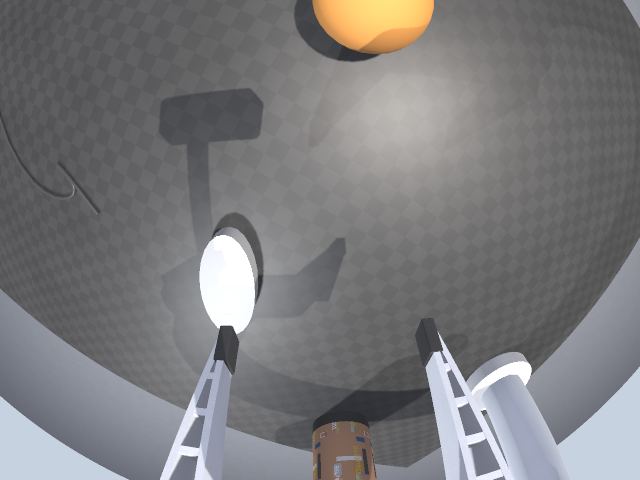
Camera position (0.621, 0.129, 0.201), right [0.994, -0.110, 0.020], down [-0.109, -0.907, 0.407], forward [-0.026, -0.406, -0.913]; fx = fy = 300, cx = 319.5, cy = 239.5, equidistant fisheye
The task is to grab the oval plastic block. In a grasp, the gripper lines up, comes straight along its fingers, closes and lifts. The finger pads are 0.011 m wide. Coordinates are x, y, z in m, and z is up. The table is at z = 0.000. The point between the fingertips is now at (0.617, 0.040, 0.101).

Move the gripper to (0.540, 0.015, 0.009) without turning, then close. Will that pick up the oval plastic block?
Yes.

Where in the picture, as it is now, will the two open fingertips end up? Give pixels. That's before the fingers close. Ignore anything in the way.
(180, 284) and (278, 284)

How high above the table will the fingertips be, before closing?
0.009 m
